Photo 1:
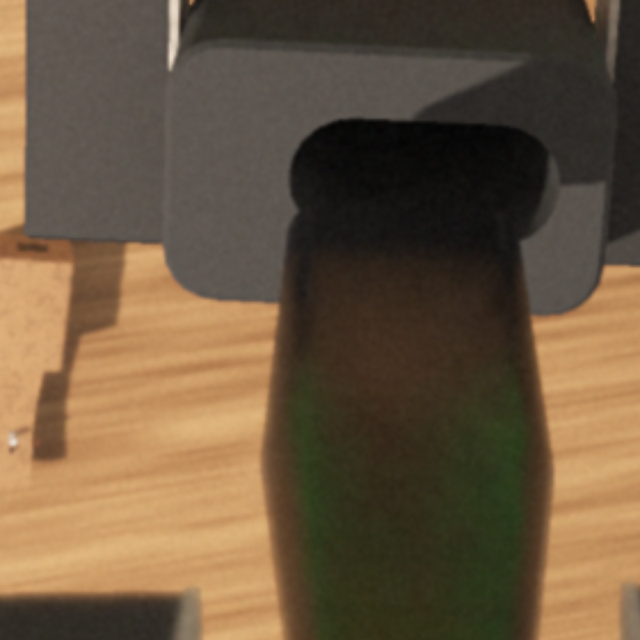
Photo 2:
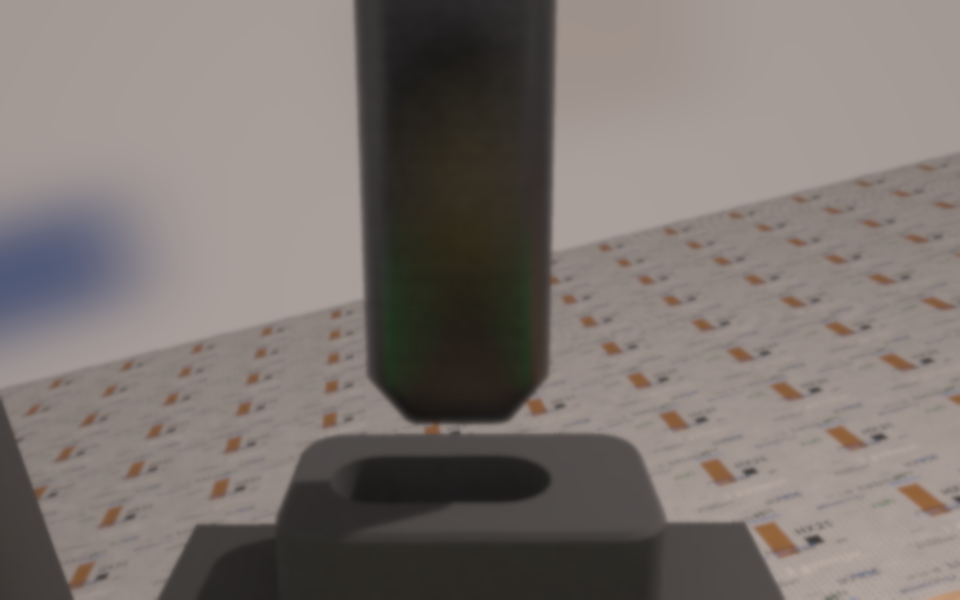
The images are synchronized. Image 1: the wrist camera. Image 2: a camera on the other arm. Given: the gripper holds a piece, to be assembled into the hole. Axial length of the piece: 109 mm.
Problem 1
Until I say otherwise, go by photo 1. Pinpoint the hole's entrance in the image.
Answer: [424, 183]
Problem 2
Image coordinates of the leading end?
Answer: [402, 221]
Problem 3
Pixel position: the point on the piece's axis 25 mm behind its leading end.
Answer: [405, 382]
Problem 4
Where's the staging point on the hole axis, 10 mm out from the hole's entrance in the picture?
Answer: [426, 235]
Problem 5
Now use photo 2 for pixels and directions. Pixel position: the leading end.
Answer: [458, 416]
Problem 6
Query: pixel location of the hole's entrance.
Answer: [441, 478]
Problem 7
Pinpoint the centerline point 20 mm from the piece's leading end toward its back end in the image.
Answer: [456, 188]
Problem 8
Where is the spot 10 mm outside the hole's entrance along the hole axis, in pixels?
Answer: [440, 371]
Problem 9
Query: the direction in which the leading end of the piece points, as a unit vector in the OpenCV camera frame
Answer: [0.00, 0.96, 0.27]
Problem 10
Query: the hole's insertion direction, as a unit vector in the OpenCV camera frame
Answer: [0.00, 0.96, 0.27]
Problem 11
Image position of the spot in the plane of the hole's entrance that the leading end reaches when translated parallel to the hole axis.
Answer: [458, 473]
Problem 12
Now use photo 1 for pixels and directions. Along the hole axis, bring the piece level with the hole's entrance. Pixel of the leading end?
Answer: [402, 193]
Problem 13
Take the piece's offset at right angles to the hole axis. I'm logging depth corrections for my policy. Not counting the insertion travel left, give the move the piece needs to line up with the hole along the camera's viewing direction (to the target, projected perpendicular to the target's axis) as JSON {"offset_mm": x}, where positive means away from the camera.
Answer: {"offset_mm": -0.7}
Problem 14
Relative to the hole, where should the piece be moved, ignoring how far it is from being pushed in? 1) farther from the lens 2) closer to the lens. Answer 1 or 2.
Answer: 2
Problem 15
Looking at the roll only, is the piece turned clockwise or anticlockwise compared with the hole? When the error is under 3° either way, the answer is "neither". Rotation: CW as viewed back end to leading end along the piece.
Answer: neither
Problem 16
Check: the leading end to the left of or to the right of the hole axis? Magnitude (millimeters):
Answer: 1.6 mm left
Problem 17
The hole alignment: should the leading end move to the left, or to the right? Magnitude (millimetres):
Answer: 1.6 mm right
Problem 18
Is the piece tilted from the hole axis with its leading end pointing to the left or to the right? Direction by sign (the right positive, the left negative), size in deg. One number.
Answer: 0
